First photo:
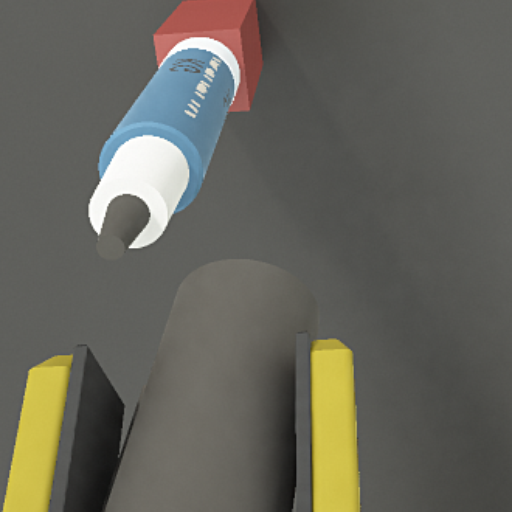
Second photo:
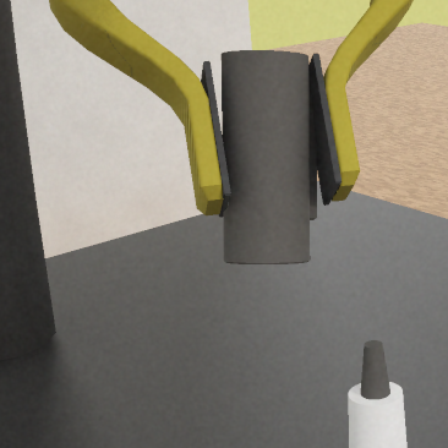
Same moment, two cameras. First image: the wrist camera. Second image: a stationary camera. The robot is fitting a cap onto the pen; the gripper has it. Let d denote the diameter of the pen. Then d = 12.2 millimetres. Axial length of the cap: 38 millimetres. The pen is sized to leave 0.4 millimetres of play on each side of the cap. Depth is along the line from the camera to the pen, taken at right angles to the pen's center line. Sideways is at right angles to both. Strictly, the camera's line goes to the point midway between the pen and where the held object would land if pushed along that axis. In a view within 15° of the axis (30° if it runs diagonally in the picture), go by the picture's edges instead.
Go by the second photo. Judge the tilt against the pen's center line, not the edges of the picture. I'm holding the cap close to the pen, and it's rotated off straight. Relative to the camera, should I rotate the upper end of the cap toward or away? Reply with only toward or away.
toward

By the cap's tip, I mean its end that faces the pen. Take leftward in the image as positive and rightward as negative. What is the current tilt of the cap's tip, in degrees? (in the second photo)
3°

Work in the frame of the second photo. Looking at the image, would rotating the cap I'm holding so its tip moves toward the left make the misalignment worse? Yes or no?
Yes

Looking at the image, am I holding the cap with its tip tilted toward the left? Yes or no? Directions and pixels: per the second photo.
Yes

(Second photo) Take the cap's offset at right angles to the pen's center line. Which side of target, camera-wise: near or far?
Near.

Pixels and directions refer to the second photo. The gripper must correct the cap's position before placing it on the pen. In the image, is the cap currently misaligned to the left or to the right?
To the left

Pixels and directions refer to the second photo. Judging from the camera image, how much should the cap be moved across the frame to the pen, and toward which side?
19 mm toward the right
